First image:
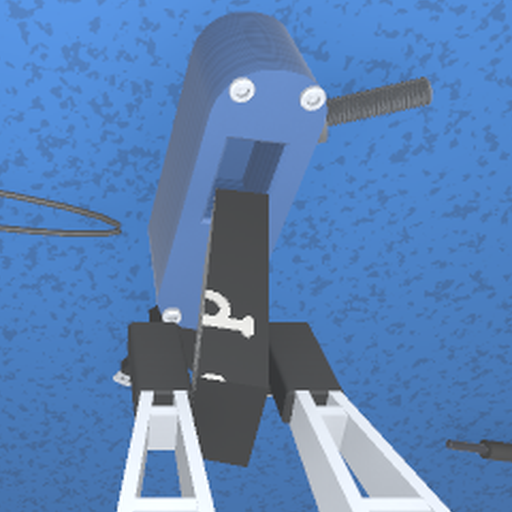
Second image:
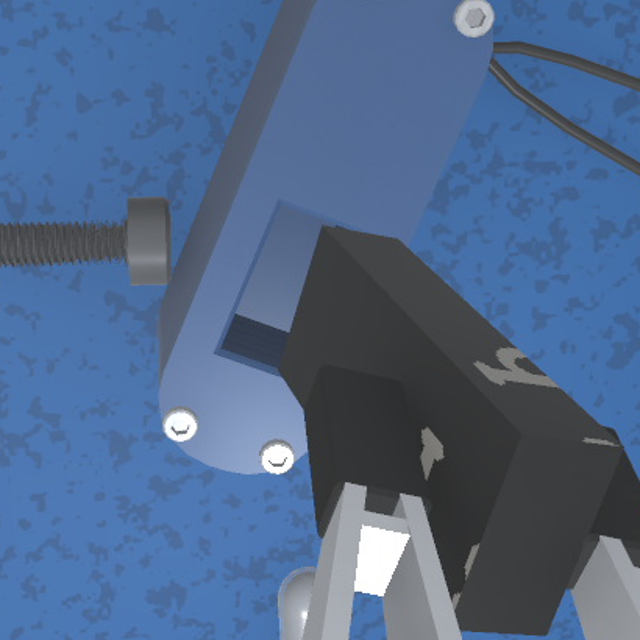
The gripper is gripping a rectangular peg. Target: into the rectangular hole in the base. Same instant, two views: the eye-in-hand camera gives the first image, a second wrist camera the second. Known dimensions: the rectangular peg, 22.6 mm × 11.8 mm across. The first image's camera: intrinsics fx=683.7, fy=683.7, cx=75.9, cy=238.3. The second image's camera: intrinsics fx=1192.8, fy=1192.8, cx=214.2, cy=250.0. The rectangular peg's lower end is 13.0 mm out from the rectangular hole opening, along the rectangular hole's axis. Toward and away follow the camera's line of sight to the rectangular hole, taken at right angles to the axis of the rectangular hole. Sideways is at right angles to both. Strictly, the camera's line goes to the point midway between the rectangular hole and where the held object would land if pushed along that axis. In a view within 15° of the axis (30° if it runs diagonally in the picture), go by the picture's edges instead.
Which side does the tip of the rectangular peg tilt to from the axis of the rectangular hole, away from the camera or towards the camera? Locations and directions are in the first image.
away
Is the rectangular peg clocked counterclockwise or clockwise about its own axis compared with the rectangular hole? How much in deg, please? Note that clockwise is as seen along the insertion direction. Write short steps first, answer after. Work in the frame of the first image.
Across its tip, its midline runs from (210, 226) to (259, 233)
Matched to the rectangular hole, that would run from (210, 224) to (259, 235)
So it's rolled about 7° counterclockwise
Answer: counterclockwise, 7°
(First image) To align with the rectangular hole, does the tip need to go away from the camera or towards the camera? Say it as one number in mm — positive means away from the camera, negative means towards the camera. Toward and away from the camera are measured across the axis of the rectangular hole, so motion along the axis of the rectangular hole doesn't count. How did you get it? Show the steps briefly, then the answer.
The first image: tip at (234, 229), rectangular hole at (243, 184)
The second image: tip at (337, 305), rectangular hole at (293, 294)
Let g be the gap along the axis, d the offset away from the first image's camera, and s the offset to the right in the first image
s ≈ -5.1 mm
In the first image it looks 9.7 mm out along the axis: 0.61 g + 0.79 d + 0.02 s = 9.7
In the second image it looks 3.4 mm out along the axis: 0.35 g - 0.92 d - 0.2 s = 3.4
Solving: g = 13.0 mm, d = 2.4 mm
Answer: -2.4
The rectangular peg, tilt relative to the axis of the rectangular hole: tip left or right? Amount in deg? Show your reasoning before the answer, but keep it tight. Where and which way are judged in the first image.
Tip at (234, 229)
50 mm back along its center line: (225, 391)
If it were straight, that would be at (282, 401)
The difference has a component of 51.3 px left
At about 5.51 px/mm, that's 51.3 / 5.51 = 9.3 mm
Its tail end leans asin(9.3 / 50) = 11° that way, so its tip points right
Answer: right, 11°
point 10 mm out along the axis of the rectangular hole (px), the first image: (251, 209)
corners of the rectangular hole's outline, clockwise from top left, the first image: (229, 139), (286, 146), (256, 225), (204, 220)
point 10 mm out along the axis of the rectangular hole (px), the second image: (300, 317)
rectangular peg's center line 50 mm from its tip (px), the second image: (499, 498)
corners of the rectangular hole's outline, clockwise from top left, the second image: (281, 205), (367, 237), (303, 379), (220, 350)
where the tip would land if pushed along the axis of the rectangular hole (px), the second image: (324, 276)
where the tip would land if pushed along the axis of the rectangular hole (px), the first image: (225, 197)
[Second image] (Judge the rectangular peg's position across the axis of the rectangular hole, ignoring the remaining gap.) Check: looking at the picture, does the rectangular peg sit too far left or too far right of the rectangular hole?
Too far right
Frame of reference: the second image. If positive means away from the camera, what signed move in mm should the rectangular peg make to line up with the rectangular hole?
+0.9 mm
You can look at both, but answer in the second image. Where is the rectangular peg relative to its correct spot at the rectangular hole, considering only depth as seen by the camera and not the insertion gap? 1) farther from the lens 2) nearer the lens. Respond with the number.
2
